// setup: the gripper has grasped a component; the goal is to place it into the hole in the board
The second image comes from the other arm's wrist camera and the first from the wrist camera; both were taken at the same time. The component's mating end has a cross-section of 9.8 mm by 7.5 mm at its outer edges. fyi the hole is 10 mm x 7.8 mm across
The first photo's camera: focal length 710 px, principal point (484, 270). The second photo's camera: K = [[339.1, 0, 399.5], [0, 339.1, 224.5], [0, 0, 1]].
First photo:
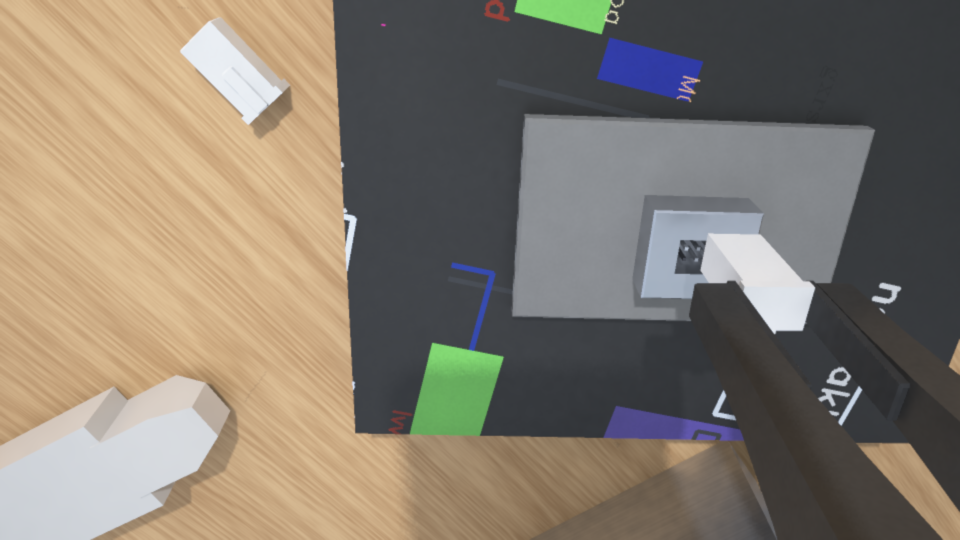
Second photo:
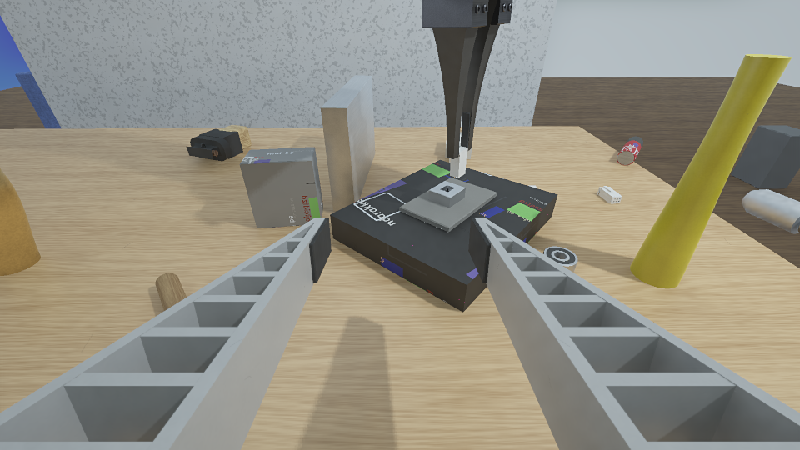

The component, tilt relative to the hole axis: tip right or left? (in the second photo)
Right

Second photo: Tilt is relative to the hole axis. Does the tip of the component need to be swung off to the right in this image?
No.

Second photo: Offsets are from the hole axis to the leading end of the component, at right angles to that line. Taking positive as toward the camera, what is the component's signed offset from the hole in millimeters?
+3.8 mm

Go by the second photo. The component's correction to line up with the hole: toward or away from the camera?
Away

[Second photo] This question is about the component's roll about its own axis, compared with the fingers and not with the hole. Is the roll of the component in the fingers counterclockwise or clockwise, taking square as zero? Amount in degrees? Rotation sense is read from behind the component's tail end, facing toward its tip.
Clockwise, 1°
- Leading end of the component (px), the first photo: (729, 251)
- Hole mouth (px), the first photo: (701, 257)
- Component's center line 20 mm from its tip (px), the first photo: (772, 307)
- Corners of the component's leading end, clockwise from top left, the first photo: (707, 232), (760, 233), (751, 270), (700, 269)
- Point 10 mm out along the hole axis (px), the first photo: (716, 279)
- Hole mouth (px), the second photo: (447, 188)
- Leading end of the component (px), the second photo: (457, 174)
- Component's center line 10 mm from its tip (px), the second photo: (458, 162)
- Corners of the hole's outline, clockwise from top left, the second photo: (439, 189), (447, 185), (455, 187), (448, 192)
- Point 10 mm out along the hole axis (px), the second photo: (448, 176)
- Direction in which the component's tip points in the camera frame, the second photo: [0.03, 0.84, 0.54]
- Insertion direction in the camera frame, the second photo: [0.00, 0.84, 0.54]
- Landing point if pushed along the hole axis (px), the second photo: (456, 191)
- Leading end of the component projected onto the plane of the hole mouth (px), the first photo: (706, 222)

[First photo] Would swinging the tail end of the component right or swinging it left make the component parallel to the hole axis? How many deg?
Left, 1°

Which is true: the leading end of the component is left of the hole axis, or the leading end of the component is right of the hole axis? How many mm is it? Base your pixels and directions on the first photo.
Right, 0.1 mm
